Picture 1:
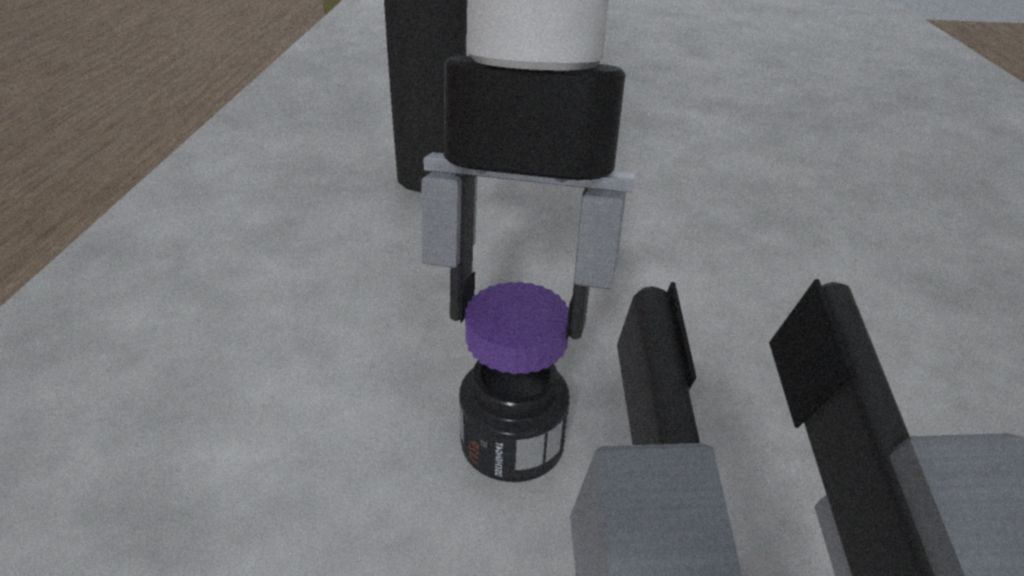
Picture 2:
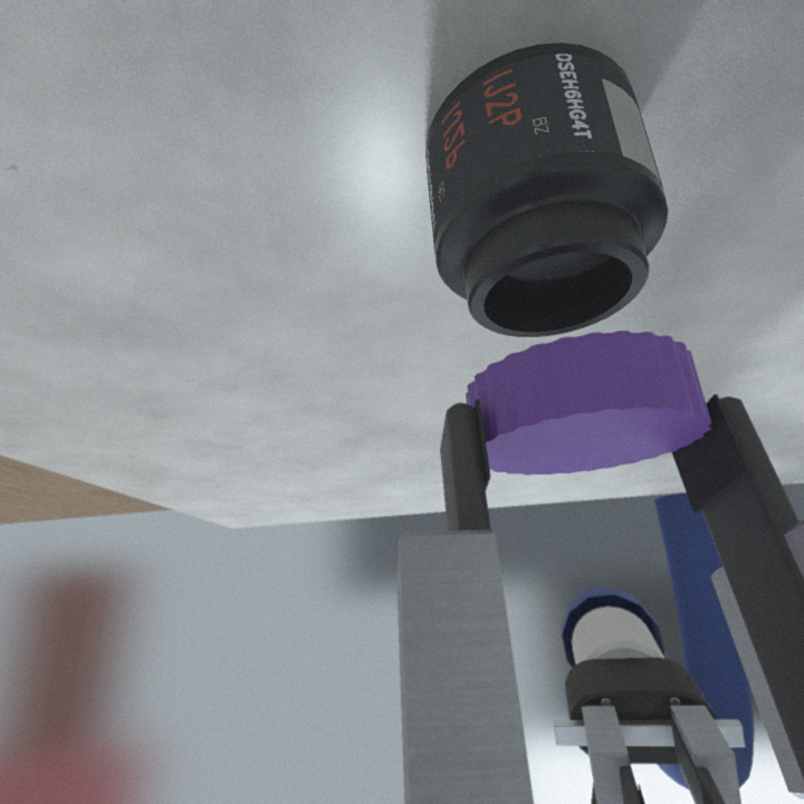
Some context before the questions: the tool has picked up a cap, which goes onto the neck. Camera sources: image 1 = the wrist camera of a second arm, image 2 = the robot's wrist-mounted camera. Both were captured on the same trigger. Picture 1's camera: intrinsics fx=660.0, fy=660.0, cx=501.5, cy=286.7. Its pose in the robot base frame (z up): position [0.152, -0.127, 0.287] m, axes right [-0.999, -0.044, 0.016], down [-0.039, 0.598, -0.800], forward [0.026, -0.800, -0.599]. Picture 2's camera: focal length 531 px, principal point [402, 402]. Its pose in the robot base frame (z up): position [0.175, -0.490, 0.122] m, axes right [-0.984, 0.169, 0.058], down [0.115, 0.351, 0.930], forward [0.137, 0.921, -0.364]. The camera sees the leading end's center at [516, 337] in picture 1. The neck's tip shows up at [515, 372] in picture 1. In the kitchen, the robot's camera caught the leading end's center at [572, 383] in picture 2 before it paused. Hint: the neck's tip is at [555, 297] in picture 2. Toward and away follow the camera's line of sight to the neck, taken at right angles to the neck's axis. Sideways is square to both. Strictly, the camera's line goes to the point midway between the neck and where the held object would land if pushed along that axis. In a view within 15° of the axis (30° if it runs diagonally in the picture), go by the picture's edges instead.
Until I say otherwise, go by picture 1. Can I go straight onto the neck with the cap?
Yes. It's lined up and straight, so slide it straight on.
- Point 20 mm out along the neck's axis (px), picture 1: [516, 343]
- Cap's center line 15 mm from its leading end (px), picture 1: [517, 314]
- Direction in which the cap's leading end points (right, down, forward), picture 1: [-0.02, 0.80, 0.60]
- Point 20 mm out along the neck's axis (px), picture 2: [569, 369]
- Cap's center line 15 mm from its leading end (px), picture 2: [584, 444]
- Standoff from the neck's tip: 23.5 mm
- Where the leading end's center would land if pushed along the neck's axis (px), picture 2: [556, 296]
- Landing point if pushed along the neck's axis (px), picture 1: [515, 372]
